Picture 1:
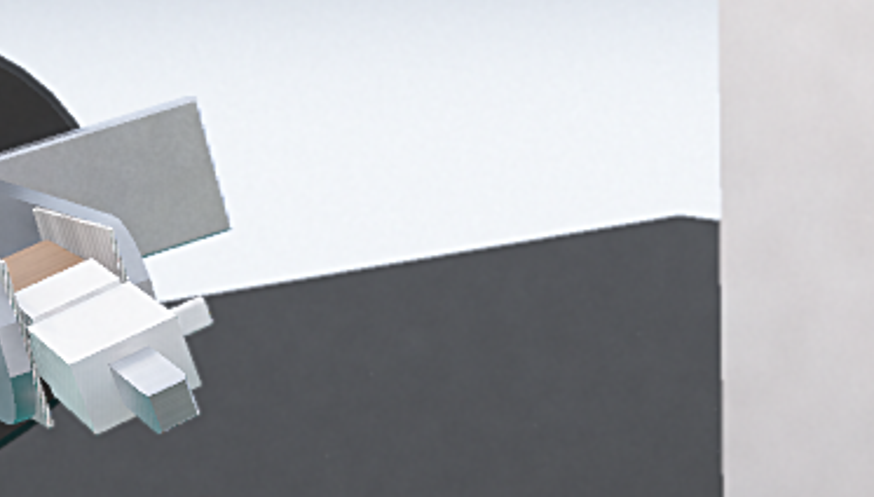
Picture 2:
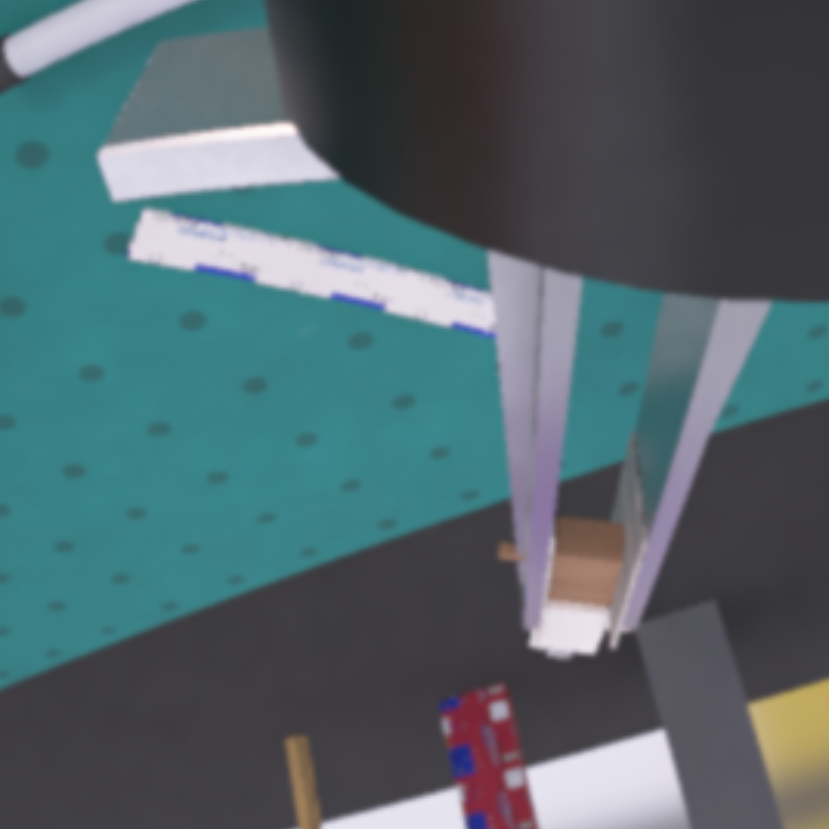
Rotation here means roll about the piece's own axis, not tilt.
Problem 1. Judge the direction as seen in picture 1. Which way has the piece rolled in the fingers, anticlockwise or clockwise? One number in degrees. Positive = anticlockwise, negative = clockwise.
6.8
